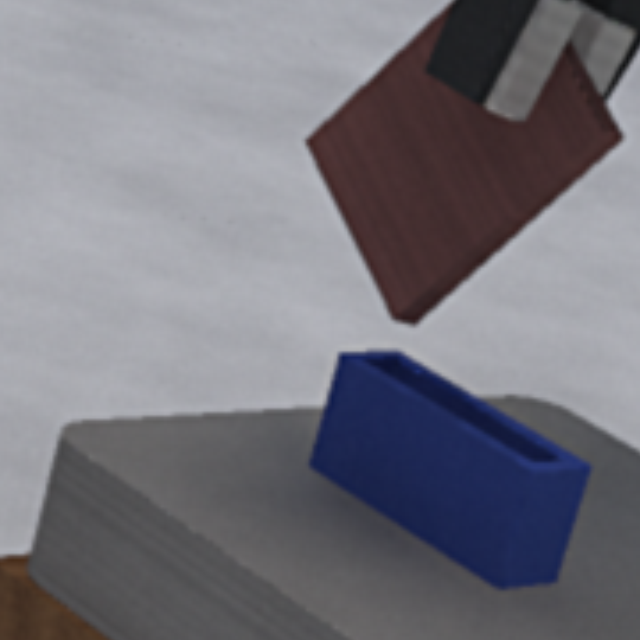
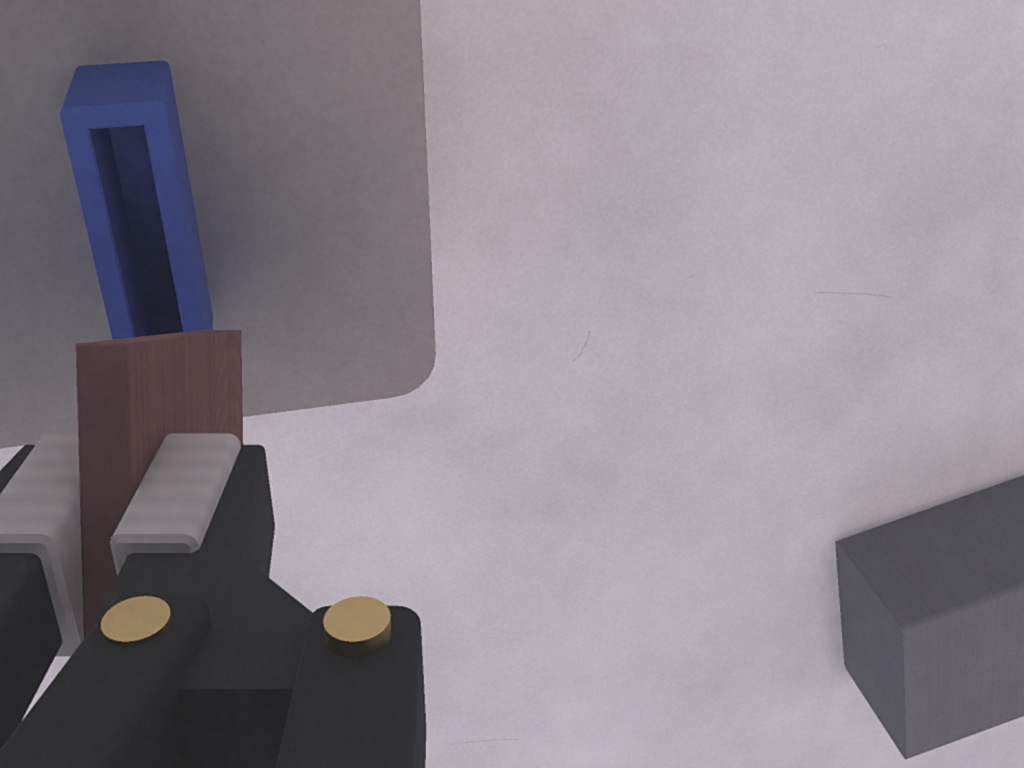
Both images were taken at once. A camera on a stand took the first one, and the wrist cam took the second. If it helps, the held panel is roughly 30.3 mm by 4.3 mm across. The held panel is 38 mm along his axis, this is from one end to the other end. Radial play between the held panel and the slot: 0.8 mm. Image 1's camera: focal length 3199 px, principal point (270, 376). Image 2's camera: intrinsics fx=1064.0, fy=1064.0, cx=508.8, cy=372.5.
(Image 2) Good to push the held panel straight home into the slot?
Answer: Not yet. Swing the held panel's tail end 16.8° right and 26.7° farther from the camera, pivoting on its leading end. Turn it 3.4° counterclockwise, as seen from its tail end. Shift the held panel 10.4 mm left and 17.8 mm closer to the camera. Then guide it straight in.
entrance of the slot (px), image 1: (462, 408)
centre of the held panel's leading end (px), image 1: (357, 233)
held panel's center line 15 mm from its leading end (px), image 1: (437, 159)
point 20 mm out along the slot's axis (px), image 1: (505, 262)
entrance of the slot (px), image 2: (142, 255)
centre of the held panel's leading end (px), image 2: (225, 457)
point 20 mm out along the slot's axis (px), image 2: (132, 338)
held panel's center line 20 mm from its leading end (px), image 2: (172, 487)
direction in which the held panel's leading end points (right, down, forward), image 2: [0.00, -0.07, 1.00]
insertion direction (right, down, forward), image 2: [-0.23, -0.52, 0.82]
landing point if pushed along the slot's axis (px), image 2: (224, 384)
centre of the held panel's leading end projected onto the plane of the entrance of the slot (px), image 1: (325, 350)
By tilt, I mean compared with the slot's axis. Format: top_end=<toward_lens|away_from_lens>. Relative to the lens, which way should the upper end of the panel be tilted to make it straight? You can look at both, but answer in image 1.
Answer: top_end=away_from_lens
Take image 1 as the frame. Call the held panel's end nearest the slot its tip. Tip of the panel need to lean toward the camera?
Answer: Yes
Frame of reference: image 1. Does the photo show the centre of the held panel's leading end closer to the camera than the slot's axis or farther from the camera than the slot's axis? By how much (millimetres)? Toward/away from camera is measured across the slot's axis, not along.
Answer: 8.0 mm farther
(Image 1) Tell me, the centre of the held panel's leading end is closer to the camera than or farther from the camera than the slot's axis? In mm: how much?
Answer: 8.0 mm farther
